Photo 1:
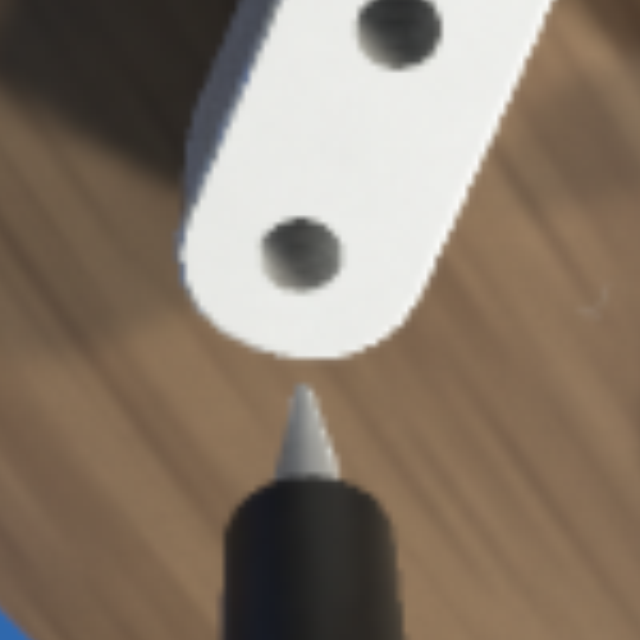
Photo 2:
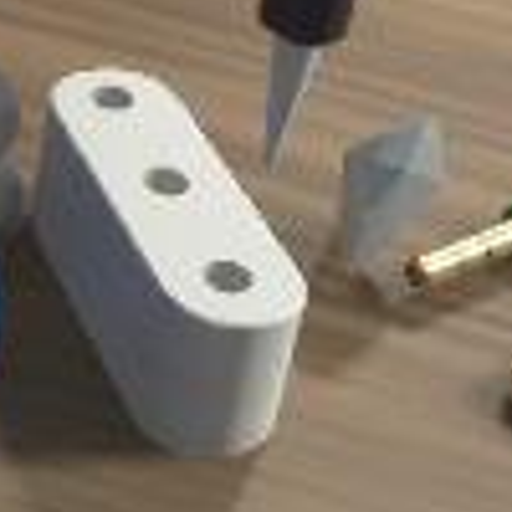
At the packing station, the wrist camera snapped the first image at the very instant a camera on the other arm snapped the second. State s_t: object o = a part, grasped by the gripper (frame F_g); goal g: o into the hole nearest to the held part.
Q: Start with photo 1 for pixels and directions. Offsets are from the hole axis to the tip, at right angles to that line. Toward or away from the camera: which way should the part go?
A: Toward the camera

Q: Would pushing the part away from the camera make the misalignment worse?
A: Yes

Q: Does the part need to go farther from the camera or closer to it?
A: Closer to the camera, by 2.6 mm.
